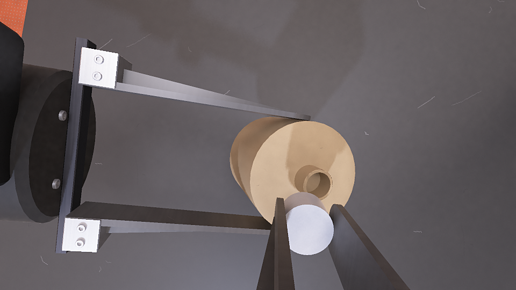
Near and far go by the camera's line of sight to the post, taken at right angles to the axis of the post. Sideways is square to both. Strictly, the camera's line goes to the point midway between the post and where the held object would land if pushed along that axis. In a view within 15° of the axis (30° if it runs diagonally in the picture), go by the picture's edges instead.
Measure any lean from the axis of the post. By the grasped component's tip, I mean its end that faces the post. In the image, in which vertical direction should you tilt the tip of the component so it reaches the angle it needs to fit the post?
Down
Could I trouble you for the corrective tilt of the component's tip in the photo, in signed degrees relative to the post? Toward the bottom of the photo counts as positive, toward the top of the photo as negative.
+10°
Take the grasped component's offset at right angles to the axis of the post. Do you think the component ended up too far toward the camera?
Yes
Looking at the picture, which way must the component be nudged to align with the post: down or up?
Up
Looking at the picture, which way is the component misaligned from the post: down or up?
Down
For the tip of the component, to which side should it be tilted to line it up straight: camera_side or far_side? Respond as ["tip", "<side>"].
["tip", "camera_side"]
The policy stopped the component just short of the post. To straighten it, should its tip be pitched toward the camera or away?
Its tip should be pitched toward the camera.
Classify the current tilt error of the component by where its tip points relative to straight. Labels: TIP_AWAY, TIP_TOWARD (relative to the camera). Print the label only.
TIP_AWAY
